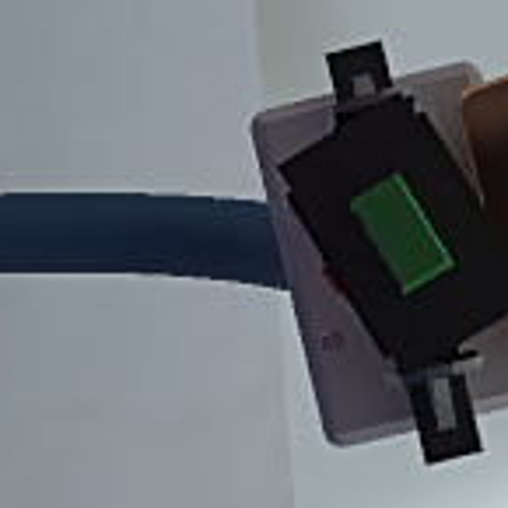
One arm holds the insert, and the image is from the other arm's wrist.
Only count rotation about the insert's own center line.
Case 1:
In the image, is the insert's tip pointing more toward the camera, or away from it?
toward

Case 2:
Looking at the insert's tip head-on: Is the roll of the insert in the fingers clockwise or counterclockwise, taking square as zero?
counterclockwise
